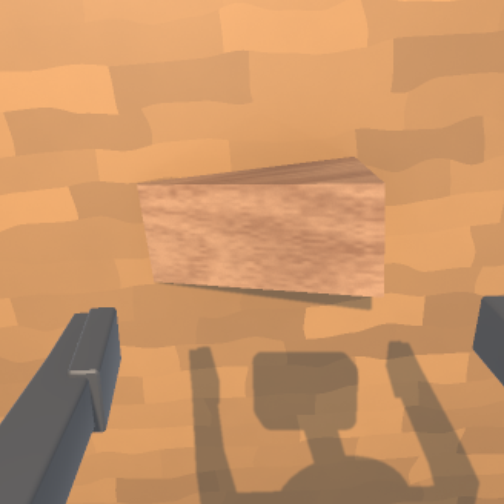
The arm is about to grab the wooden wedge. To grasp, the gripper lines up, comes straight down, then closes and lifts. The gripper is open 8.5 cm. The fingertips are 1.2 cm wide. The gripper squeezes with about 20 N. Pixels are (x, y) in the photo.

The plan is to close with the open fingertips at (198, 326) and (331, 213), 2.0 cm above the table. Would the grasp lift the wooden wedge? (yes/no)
no
